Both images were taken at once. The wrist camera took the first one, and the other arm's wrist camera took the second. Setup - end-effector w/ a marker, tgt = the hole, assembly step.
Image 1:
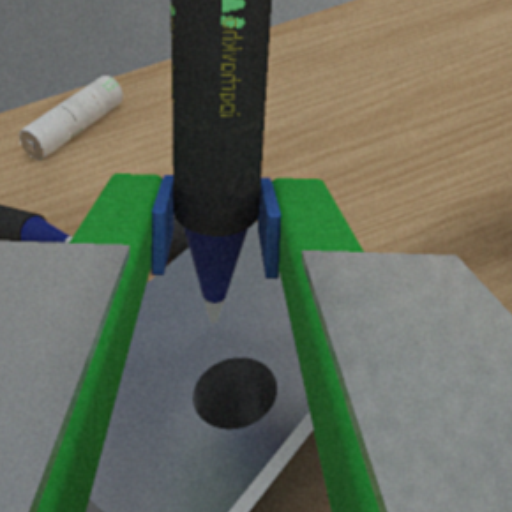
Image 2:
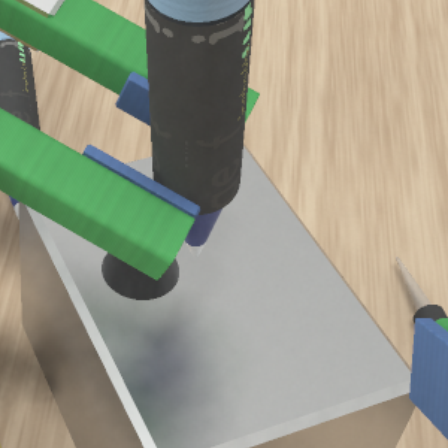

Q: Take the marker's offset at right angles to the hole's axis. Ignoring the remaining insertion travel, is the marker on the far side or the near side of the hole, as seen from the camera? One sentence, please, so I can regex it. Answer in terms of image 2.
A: It is on the near side.

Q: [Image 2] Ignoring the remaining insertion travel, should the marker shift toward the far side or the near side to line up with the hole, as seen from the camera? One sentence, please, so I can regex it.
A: It should shift toward the far side.

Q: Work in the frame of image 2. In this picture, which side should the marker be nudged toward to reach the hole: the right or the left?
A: It should be nudged toward the left.

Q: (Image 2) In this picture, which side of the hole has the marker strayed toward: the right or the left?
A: It has strayed toward the right.

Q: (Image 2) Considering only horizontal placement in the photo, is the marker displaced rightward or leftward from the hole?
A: It's displaced rightward.

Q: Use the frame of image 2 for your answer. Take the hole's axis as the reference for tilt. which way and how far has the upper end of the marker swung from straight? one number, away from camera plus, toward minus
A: -12°

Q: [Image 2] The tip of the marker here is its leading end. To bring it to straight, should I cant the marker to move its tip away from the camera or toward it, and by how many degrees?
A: Tip toward the camera, 12°

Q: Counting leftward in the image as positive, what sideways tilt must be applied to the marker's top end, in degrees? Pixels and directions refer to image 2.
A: -5°
